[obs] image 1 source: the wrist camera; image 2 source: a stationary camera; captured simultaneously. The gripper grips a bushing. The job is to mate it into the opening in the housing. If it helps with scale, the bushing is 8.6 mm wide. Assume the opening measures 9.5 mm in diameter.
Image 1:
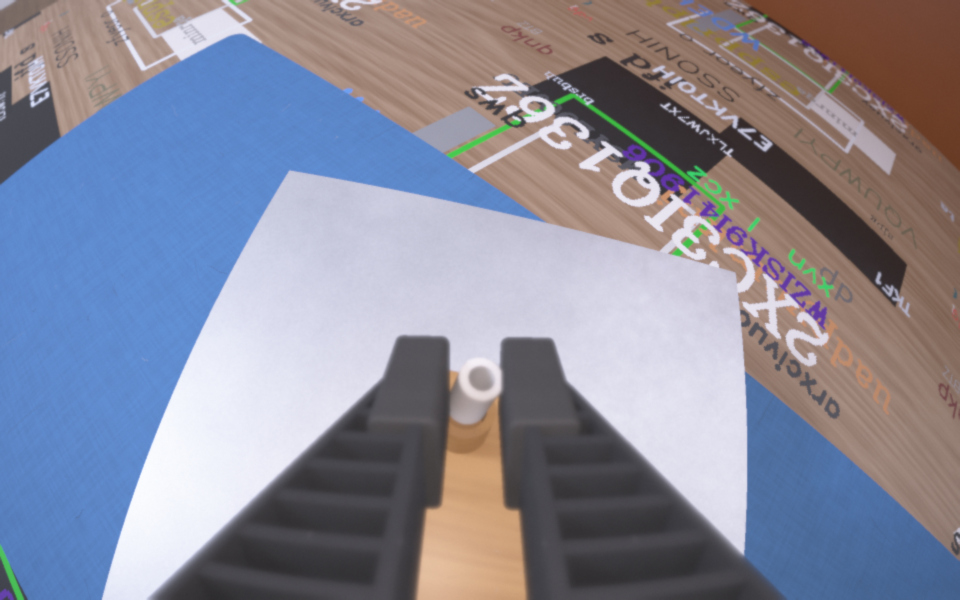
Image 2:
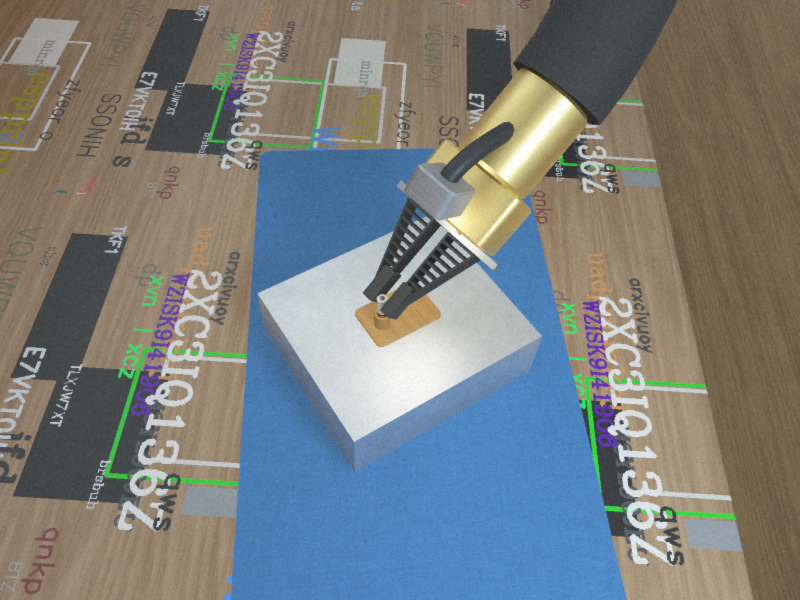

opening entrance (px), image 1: (465, 408)
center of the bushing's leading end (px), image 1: (466, 404)
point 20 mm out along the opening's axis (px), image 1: (474, 373)
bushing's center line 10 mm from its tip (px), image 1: (476, 388)
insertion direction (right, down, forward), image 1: [-0.10, 0.52, 0.85]
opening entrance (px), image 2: (382, 313)
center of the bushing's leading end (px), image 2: (382, 310)
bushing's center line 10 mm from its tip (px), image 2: (382, 302)
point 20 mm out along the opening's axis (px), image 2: (383, 298)
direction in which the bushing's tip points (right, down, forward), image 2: [0.03, 0.65, 0.76]
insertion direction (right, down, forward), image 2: [-0.04, 0.59, 0.81]
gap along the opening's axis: 0.33 cm
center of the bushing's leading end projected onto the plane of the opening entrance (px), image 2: (382, 313)
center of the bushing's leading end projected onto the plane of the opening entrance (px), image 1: (465, 409)

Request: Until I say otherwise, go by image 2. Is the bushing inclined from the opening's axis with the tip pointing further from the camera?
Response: no

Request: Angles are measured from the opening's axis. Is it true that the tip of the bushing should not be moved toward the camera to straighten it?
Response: Yes

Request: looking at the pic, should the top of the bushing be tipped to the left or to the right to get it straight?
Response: right

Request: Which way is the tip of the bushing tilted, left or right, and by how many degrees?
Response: Right, 4.1 degrees

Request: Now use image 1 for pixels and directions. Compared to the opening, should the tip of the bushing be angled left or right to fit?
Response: Right.

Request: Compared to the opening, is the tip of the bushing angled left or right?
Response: Left.
